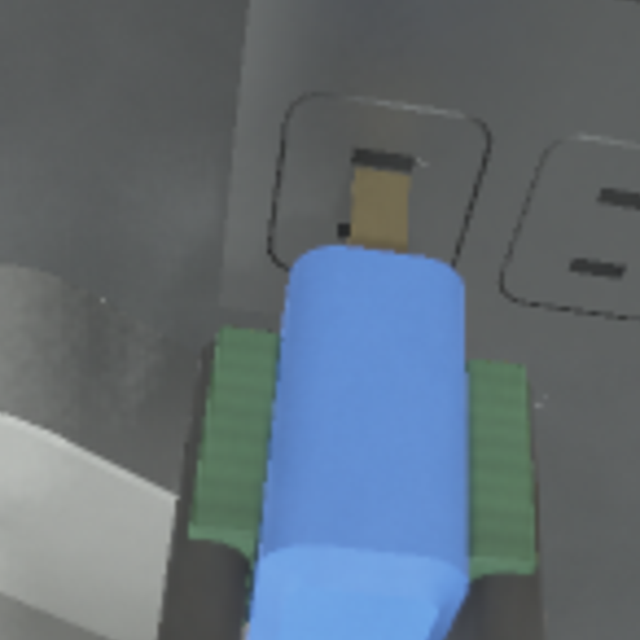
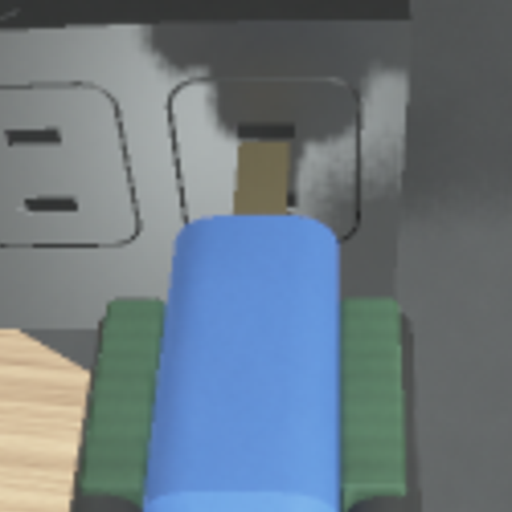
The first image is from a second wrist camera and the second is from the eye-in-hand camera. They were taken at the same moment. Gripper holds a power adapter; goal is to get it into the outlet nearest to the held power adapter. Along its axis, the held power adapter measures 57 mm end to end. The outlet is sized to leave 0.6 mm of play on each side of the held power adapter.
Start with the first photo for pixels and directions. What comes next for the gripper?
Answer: It's lined up and straight, so guide it straight in.
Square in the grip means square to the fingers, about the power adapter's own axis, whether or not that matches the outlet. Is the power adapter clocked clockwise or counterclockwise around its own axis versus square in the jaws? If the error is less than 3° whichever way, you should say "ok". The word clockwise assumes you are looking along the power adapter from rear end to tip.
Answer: ok
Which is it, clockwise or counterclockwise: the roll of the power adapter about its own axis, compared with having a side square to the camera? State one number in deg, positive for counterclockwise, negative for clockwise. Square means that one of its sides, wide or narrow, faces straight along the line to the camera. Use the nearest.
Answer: -6
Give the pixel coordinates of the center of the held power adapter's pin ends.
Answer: [373, 212]
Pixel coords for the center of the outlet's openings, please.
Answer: [374, 198]
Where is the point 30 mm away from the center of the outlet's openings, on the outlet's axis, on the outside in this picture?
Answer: [362, 390]
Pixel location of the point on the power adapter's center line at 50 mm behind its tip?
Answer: [353, 576]
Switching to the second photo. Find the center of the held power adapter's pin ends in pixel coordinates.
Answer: [266, 179]
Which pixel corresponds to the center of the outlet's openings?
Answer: [267, 167]
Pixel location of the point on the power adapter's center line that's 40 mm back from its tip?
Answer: [251, 436]
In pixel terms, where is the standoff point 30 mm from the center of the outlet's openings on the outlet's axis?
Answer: [256, 344]
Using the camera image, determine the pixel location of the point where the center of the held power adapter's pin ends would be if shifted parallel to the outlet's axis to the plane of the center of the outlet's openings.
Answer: [267, 167]
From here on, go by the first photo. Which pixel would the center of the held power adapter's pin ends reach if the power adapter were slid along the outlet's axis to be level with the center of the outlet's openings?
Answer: [374, 198]
